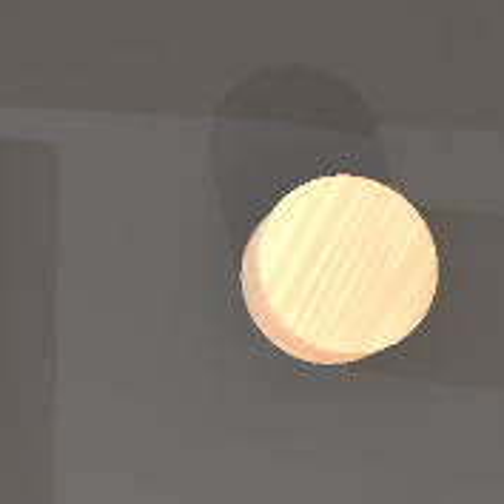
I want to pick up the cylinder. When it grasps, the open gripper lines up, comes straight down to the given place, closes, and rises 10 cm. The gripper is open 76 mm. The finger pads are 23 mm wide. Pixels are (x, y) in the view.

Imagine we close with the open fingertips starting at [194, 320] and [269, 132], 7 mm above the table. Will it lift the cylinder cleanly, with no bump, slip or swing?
No
